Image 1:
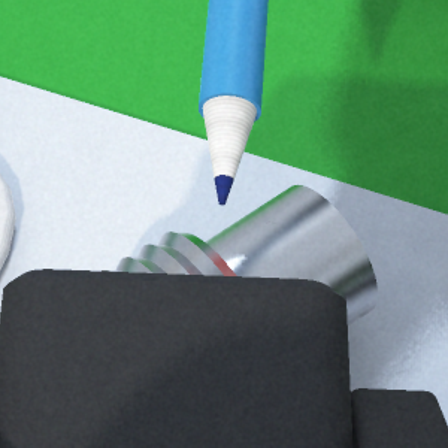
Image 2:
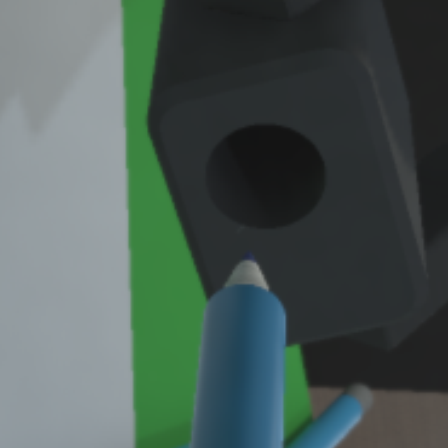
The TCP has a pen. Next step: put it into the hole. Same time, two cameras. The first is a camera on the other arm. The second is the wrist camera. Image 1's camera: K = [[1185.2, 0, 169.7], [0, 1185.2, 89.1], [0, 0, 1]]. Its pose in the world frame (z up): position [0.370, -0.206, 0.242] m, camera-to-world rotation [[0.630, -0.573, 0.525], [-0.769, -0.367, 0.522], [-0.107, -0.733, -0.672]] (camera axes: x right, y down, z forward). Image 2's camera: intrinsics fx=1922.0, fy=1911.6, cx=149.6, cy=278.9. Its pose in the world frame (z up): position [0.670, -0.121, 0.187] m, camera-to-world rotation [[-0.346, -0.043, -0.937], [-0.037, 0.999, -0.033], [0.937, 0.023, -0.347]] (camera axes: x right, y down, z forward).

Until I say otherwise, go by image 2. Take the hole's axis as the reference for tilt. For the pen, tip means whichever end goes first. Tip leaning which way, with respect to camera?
Away from the camera.
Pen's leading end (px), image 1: (222, 203)
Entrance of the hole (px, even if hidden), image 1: (221, 321)
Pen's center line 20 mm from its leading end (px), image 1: (231, 83)
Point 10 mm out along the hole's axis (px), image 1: (222, 251)
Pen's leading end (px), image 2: (248, 255)
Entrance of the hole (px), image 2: (265, 177)
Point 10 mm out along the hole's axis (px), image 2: (264, 216)
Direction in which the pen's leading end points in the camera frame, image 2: [0.07, -0.48, 0.87]
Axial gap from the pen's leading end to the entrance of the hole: 18.1 mm
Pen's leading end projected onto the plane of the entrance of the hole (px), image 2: (251, 181)
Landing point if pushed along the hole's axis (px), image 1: (220, 326)
